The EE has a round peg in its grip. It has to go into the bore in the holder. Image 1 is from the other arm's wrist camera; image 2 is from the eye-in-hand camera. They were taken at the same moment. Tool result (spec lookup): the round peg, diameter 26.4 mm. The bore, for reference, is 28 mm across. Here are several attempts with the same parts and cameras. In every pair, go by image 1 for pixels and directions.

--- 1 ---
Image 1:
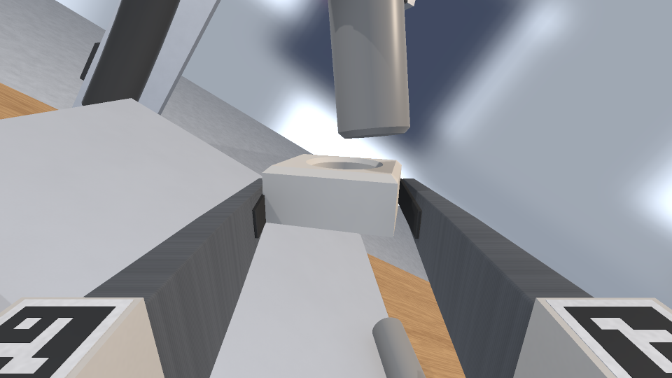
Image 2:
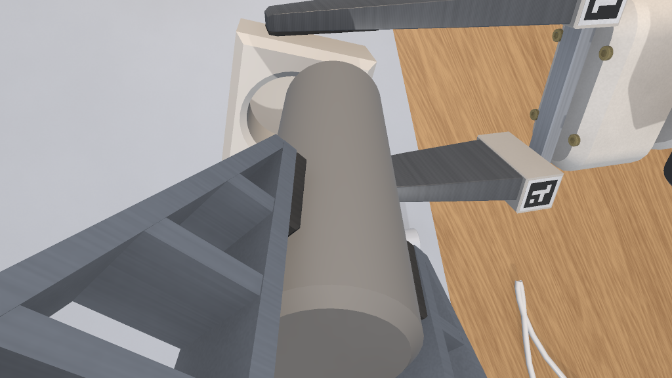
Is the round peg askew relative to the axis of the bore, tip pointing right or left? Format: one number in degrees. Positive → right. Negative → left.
6.8
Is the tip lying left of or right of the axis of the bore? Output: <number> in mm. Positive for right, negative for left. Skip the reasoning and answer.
11.0
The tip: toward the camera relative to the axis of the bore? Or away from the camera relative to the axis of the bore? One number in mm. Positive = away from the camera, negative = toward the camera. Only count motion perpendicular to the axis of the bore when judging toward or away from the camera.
-10.7

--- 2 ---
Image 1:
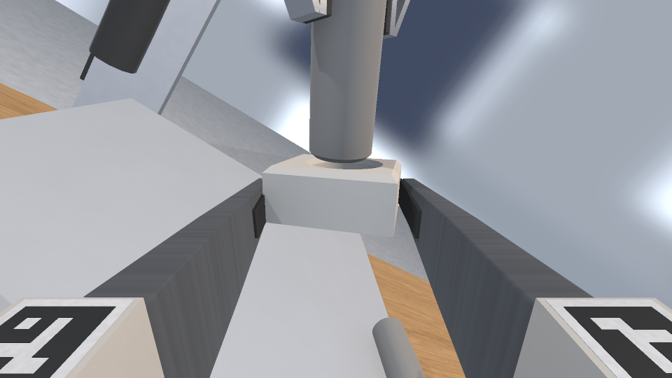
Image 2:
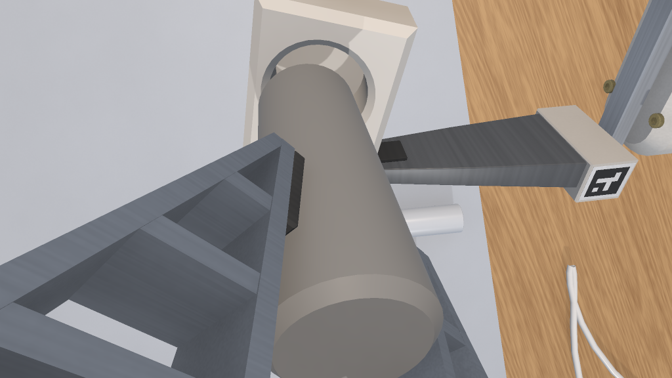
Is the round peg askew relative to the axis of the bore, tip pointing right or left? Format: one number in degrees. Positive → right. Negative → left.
-1.3
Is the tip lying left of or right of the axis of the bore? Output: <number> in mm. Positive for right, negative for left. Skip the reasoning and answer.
-1.9
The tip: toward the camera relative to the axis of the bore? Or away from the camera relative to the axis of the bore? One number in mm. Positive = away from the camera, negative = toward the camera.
3.3

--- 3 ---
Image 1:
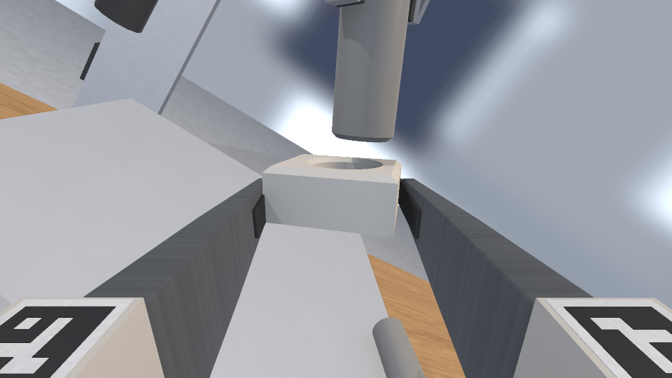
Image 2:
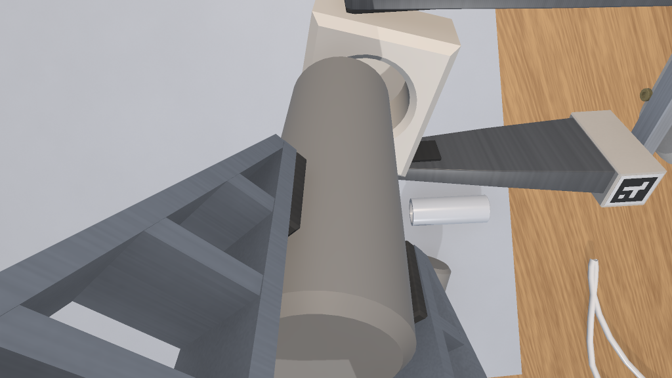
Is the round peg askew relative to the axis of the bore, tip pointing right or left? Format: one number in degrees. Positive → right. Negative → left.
-2.4
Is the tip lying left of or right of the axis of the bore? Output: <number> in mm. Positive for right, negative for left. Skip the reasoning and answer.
6.9
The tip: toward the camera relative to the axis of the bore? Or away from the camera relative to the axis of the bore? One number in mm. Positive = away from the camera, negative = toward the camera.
6.6

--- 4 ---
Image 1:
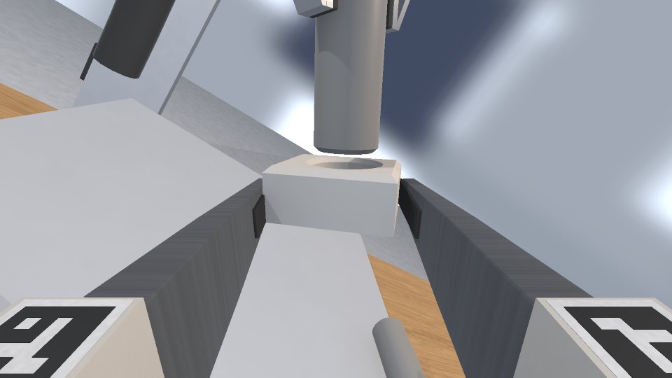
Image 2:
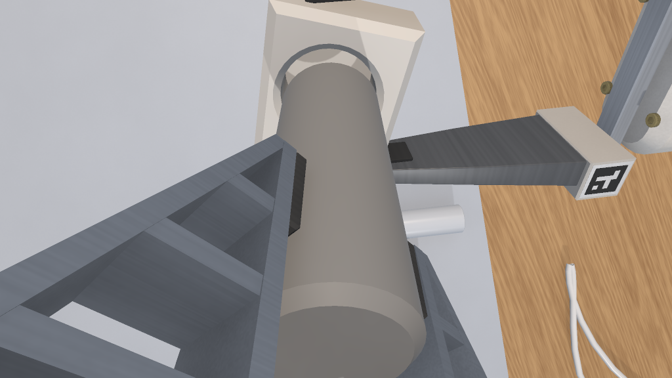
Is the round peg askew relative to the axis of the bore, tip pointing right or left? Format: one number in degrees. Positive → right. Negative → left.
0.1
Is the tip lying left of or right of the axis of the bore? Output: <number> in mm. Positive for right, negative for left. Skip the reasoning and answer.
0.3
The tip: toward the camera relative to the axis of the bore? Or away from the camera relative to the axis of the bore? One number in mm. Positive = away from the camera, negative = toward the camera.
-0.5

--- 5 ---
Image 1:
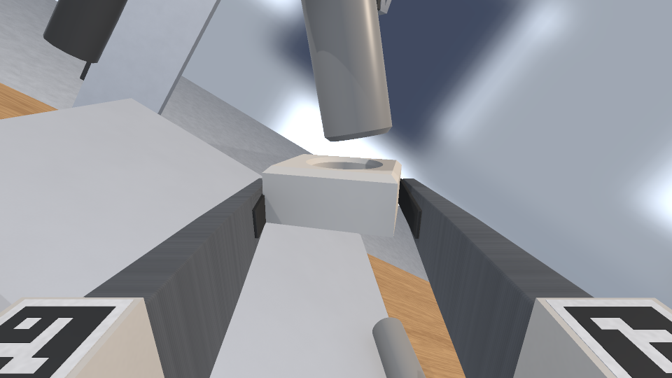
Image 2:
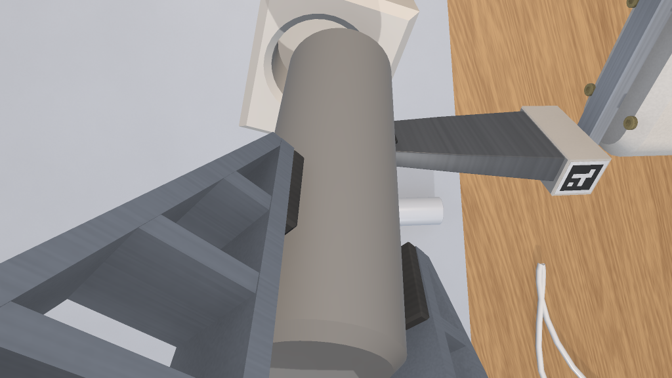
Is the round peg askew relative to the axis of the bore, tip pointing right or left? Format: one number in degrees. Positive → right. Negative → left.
11.4
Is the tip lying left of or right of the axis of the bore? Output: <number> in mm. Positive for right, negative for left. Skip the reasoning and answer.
5.3
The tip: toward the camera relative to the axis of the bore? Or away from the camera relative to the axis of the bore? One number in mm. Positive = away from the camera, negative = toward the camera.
-5.4
